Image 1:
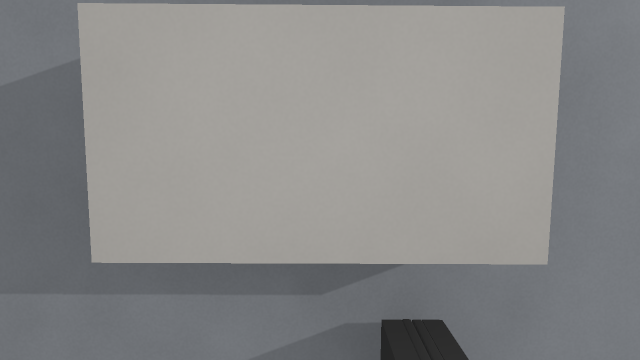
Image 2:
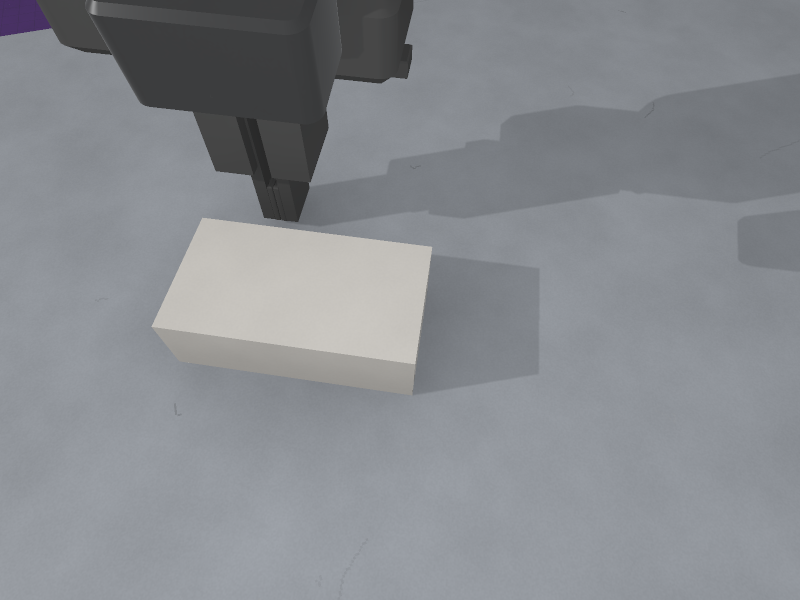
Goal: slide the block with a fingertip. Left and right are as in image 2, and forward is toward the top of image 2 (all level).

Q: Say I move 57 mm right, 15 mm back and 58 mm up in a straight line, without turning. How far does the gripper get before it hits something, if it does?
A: All the way
